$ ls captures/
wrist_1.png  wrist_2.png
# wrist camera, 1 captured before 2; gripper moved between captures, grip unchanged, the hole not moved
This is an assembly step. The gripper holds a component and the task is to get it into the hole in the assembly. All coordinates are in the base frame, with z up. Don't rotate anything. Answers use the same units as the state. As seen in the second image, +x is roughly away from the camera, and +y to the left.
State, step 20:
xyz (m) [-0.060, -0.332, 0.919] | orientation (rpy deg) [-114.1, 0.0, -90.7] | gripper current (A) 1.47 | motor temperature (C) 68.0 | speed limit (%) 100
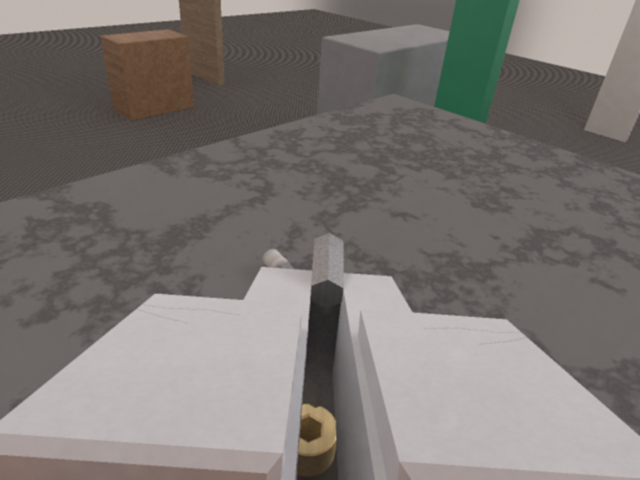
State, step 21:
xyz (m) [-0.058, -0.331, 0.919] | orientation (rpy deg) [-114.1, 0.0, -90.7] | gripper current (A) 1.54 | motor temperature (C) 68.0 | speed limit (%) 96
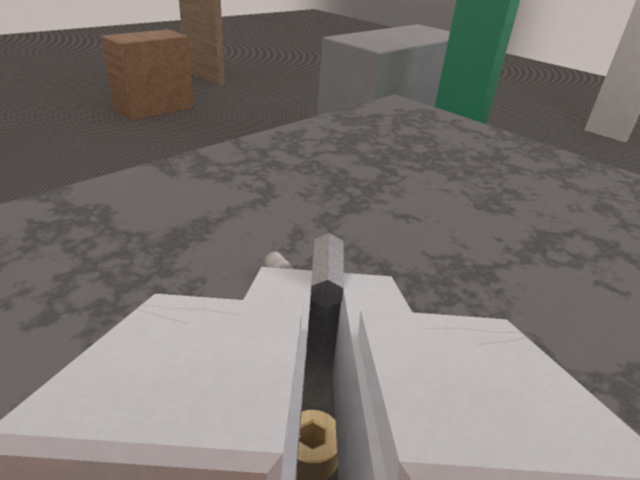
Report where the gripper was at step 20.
[-0.060, -0.332, 0.919]
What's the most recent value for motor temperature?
68.0 C
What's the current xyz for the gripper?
[-0.058, -0.331, 0.919]
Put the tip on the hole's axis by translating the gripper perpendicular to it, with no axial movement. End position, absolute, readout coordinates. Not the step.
[-0.060, -0.331, 0.919]
